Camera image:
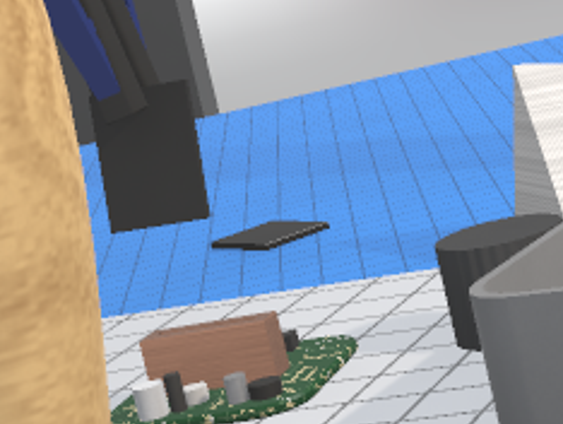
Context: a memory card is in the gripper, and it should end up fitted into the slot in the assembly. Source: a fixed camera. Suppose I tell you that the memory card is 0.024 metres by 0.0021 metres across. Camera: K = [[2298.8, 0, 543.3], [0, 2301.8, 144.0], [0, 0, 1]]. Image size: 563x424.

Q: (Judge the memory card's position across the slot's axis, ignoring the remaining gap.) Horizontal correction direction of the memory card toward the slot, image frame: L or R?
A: R

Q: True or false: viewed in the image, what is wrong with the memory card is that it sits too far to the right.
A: False

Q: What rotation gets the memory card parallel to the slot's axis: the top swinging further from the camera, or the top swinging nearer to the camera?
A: nearer

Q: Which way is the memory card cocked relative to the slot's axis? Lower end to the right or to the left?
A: left

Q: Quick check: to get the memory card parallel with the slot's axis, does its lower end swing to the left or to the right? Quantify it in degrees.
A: right, 5°

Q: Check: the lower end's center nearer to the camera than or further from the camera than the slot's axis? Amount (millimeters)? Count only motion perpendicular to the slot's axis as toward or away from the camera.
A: Can't tell exactly from this view: probably between 6.0 mm nearer and 6.0 mm further. I'd look again from closer, or from another side.
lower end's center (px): [160, 225]
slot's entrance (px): [207, 325]
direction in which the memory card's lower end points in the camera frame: [0.16, 0.99, 0.00]
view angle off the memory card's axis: 89°
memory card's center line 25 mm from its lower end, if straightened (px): [134, 120]
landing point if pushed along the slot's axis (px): [186, 329]
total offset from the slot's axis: 5.0 mm
